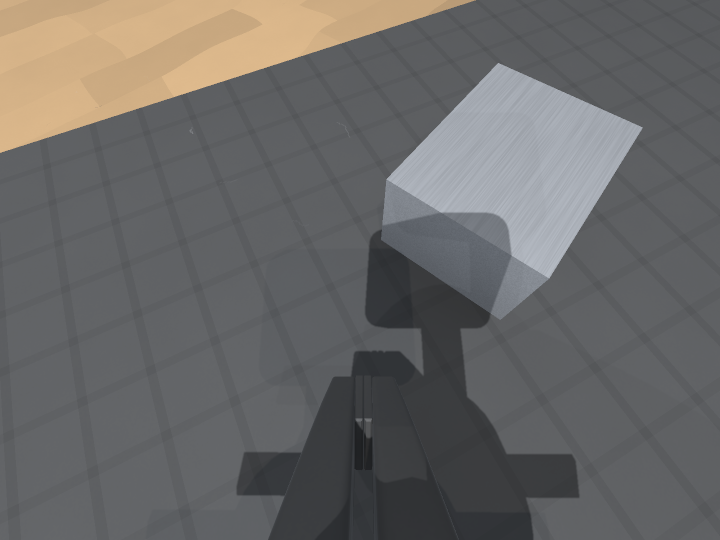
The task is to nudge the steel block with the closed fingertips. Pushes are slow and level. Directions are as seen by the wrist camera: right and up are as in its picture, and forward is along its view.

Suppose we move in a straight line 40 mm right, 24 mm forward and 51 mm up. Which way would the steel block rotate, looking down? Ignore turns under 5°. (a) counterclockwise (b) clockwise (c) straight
c

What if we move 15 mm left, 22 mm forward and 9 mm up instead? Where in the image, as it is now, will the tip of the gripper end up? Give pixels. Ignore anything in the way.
(322, 350)

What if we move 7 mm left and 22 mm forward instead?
(343, 375)
